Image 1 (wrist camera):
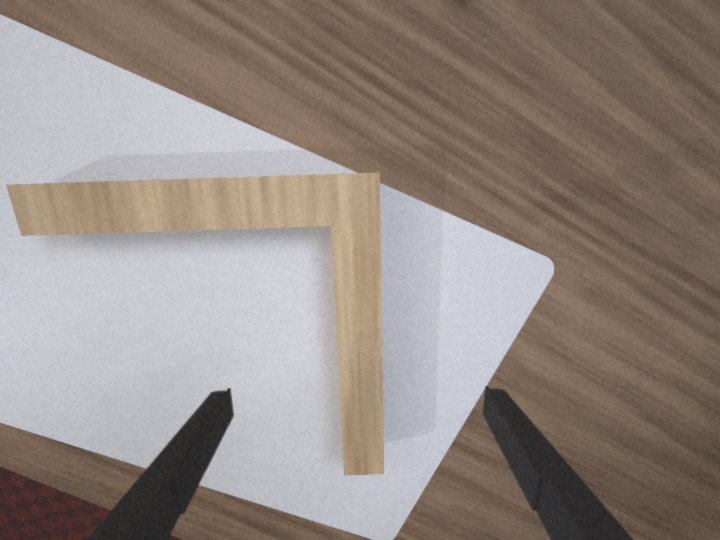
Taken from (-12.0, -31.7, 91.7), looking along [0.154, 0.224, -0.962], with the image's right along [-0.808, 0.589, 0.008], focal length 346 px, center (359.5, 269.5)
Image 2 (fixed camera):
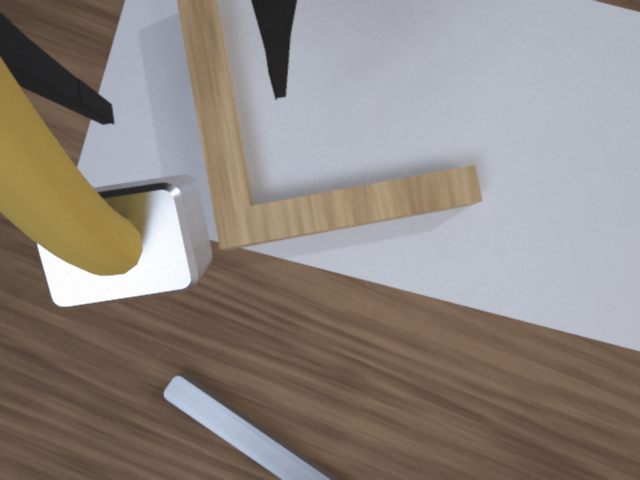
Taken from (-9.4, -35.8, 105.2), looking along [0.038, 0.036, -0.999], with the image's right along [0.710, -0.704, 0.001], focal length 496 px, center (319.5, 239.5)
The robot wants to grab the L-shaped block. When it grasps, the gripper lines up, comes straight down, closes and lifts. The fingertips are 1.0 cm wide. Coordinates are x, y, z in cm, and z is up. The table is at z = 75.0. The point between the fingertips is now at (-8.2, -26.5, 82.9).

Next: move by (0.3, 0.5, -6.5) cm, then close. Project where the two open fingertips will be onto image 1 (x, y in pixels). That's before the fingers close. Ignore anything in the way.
(281, 325) and (435, 324)

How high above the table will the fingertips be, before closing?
1.4 cm

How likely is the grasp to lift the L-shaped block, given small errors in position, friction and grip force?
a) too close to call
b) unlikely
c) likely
c

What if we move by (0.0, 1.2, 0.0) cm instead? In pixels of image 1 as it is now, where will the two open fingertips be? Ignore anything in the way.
(259, 429) and (503, 427)

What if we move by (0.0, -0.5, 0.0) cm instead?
(222, 389) and (476, 387)

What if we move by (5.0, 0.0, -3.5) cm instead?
(170, 409) and (349, 408)

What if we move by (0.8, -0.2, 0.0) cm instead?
(206, 411) and (455, 409)

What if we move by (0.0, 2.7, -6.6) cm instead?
(315, 354) and (464, 353)

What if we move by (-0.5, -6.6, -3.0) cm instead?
(142, 200) and (363, 199)

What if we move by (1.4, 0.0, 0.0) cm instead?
(198, 425) and (444, 423)
